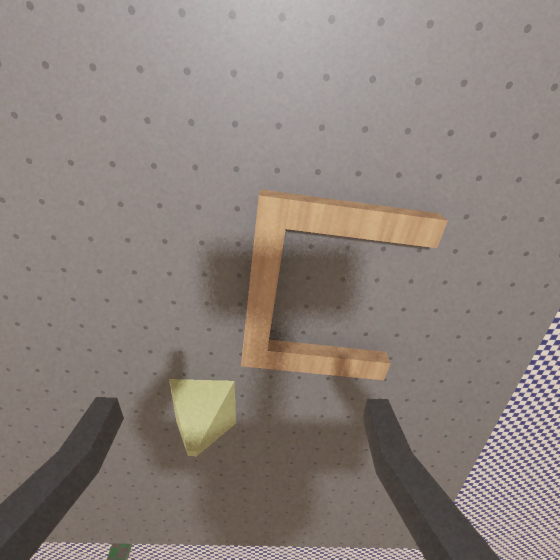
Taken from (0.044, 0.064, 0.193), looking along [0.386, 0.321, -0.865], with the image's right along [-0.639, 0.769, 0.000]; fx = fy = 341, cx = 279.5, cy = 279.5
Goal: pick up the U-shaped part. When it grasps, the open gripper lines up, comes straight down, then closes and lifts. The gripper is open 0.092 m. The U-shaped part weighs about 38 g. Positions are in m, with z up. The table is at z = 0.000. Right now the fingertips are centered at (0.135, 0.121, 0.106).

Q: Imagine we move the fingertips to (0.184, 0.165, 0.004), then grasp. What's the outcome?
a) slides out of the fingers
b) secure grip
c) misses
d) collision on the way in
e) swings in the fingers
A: d

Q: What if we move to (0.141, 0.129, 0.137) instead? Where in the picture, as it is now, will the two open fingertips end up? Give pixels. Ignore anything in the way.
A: (94, 510) and (389, 512)

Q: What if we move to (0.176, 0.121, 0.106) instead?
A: (75, 459) and (292, 460)
